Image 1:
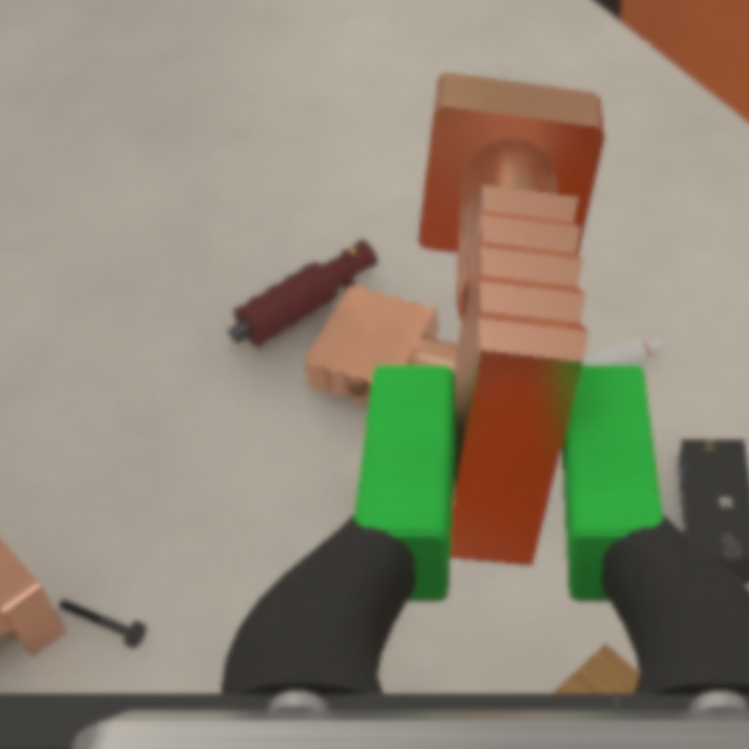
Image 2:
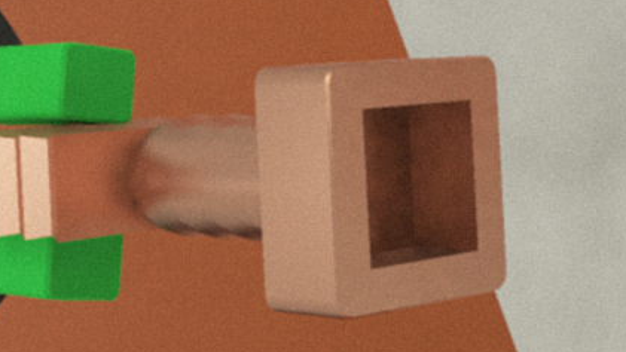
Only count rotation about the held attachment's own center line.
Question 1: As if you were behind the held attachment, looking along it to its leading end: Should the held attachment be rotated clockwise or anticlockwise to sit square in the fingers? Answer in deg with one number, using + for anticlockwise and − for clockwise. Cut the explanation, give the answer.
+9

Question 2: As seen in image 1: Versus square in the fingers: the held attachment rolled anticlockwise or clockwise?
clockwise
